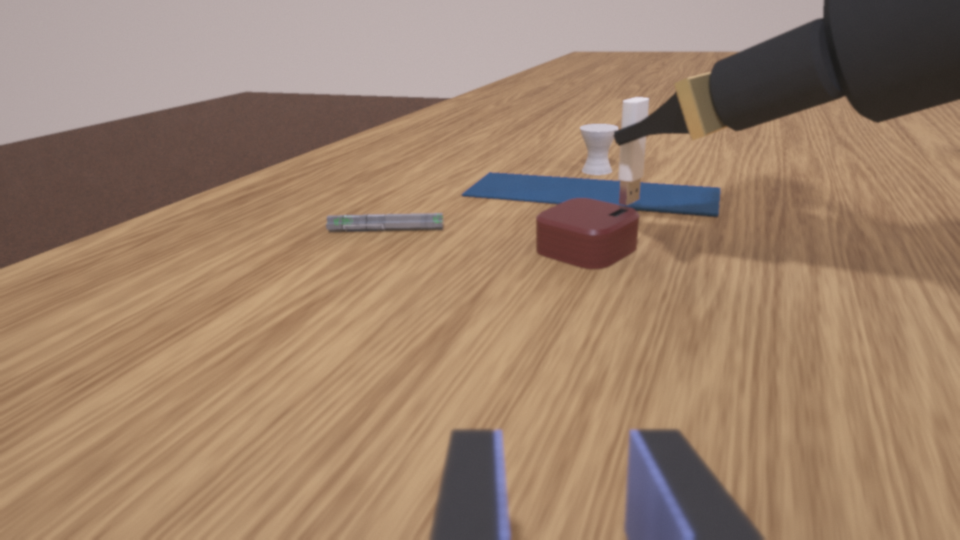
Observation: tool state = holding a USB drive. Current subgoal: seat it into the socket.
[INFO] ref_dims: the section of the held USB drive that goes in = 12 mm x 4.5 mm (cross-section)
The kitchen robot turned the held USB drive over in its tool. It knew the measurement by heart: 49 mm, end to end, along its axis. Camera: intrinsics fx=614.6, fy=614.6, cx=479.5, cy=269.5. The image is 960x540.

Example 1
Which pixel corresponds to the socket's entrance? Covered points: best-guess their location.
(618, 212)
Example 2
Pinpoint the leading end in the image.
(629, 201)
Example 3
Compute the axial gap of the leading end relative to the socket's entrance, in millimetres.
2.5 mm
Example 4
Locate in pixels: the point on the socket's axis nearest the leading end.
(618, 207)
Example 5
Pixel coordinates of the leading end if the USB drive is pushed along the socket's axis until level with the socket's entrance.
(628, 206)
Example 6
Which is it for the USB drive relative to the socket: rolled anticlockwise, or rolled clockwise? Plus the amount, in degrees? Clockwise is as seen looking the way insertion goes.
Clockwise, 1°
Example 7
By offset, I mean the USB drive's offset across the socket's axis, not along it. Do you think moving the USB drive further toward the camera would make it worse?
No
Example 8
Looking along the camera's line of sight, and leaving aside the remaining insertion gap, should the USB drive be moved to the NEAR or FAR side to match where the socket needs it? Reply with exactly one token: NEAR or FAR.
NEAR
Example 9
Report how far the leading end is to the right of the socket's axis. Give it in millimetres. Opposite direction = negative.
4.7
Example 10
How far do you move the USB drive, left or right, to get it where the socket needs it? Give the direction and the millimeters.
4.7 mm left
